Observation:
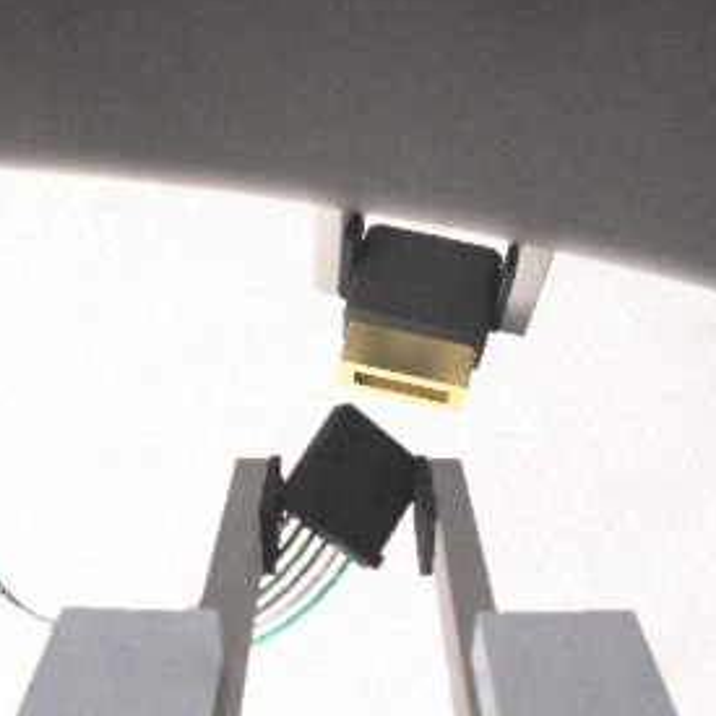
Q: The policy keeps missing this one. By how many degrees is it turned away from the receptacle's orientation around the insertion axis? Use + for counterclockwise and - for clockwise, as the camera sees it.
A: -30°

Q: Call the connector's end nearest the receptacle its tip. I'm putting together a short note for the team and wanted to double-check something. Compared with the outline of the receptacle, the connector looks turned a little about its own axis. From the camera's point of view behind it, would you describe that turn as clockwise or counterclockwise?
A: Clockwise

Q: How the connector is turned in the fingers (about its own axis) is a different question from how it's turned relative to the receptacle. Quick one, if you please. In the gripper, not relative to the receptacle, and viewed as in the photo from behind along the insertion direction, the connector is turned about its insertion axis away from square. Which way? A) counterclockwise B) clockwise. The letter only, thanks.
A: B

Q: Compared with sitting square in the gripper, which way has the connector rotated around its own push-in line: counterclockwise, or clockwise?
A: It has rotated clockwise, by 30 degrees.

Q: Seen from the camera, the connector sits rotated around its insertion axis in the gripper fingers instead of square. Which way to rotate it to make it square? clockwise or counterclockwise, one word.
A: counterclockwise

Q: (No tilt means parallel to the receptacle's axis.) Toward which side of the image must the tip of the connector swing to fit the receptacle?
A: Left

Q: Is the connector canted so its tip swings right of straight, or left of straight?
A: Right

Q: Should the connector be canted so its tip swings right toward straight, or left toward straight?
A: Left

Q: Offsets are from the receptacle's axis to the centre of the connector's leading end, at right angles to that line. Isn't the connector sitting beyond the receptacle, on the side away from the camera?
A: No

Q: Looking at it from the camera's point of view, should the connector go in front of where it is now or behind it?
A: behind
